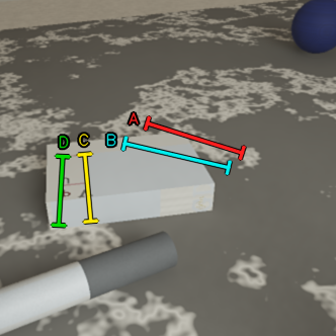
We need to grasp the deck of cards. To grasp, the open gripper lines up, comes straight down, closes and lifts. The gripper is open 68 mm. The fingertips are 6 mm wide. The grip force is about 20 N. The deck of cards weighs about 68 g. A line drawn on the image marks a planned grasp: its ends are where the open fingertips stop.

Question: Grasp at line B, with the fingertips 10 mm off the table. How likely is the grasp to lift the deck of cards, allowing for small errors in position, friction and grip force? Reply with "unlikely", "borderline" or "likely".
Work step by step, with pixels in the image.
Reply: Open fingertips: [124, 143] and [228, 167]
Way in: clear.
The fingers overlap it by 7 mm from their tips.
They meet a corner or a slope.
That's too steep for friction to hold.
Answer: unlikely
